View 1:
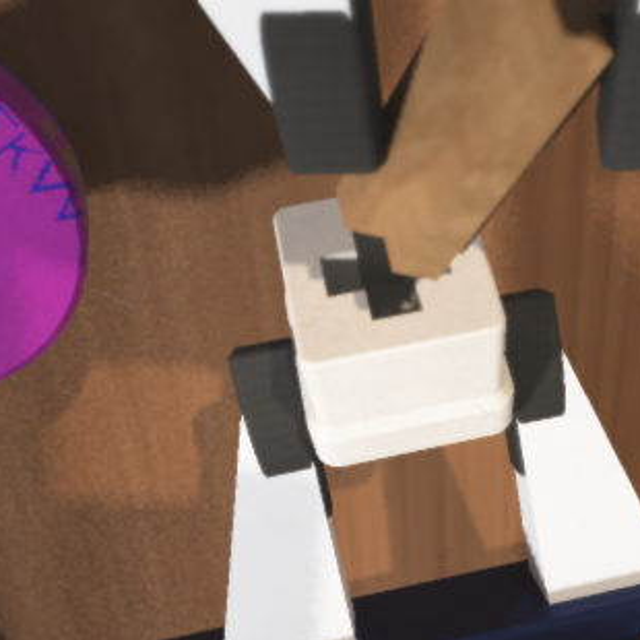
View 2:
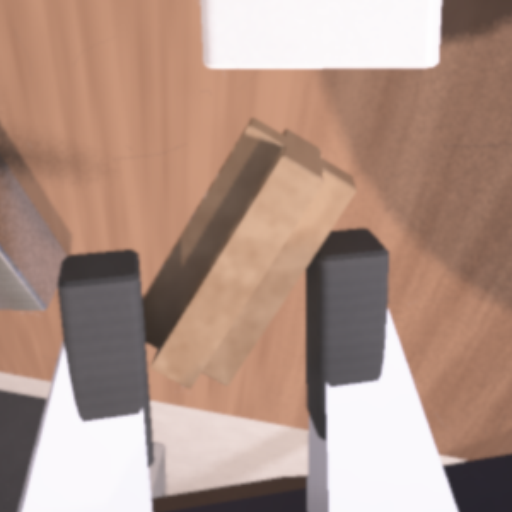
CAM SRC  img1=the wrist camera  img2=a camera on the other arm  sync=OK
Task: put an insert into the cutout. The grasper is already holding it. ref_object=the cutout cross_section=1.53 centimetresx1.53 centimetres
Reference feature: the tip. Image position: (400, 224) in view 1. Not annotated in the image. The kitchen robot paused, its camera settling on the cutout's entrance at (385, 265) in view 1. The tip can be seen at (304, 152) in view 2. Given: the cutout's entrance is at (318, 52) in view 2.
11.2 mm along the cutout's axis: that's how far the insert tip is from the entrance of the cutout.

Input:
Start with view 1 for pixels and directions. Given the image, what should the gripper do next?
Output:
Swing the insert's back end 32 degrees to the left and 2 degrees toward the viewer, pivoting on its tip. Shift the insert 2 mm to the left and 4 mm away from the viewer. Then slide it straight in.
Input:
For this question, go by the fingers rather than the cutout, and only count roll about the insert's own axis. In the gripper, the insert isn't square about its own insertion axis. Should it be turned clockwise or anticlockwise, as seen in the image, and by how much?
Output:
clockwise, 15°
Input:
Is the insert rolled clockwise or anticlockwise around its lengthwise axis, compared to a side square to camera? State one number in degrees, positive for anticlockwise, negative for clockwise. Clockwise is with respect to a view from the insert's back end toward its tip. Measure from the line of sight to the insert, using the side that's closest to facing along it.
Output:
36
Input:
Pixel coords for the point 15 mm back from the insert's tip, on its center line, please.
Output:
(471, 120)
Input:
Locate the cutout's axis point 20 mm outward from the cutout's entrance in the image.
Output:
(367, 136)
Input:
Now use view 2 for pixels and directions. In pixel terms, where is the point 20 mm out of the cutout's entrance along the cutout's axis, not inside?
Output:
(319, 210)
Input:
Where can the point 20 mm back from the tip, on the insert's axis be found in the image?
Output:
(219, 285)
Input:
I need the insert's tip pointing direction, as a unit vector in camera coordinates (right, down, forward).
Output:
[0.52, -0.82, -0.22]
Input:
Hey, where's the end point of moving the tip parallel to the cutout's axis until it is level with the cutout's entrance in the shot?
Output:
(303, 57)
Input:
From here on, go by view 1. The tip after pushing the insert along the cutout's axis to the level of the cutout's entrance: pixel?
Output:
(407, 289)
